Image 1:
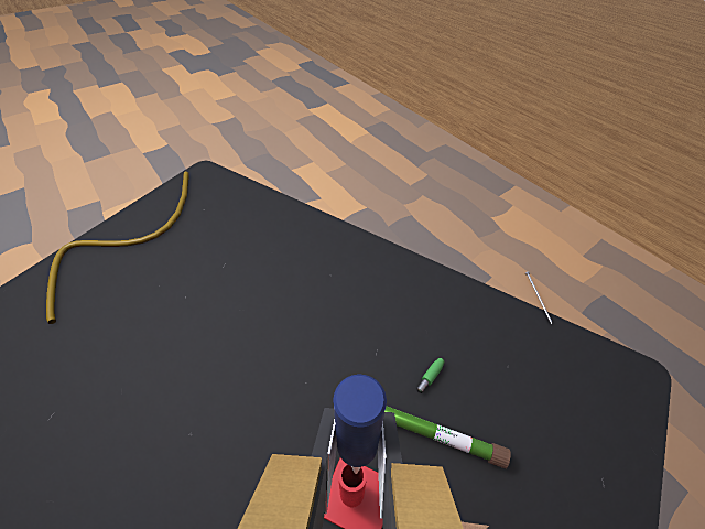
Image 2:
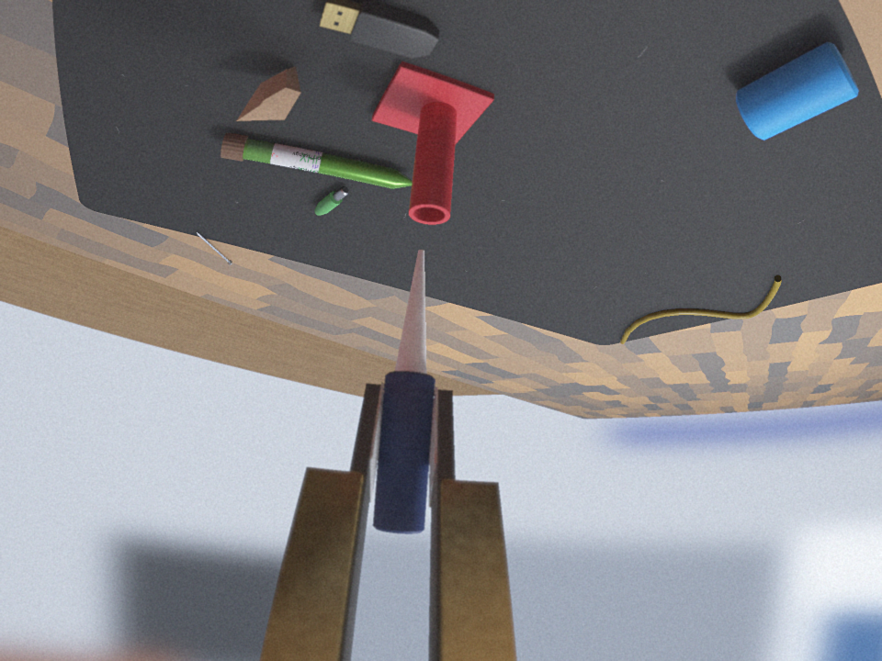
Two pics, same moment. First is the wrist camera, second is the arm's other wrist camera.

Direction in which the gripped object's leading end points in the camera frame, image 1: [-0.01, 0.65, 0.76]
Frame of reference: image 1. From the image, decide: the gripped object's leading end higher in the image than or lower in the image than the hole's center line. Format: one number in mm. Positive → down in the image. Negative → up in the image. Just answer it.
1.5
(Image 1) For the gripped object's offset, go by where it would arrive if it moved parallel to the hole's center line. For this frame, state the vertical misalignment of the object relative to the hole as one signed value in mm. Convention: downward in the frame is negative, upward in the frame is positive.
-1.5 mm
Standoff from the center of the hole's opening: 16.4 mm
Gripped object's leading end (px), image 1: [355, 471]
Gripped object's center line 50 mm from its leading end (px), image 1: [357, 443]
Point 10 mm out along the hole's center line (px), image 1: [352, 471]
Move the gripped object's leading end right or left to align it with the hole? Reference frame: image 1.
Left
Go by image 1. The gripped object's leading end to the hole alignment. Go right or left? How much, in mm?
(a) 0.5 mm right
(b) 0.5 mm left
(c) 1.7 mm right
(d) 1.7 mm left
d
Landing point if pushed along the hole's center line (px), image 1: [355, 478]
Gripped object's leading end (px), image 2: [421, 250]
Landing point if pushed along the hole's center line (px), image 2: [424, 212]
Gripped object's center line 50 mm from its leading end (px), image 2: [409, 384]
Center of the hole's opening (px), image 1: [352, 475]
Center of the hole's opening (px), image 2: [429, 214]
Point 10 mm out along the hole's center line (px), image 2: [427, 237]
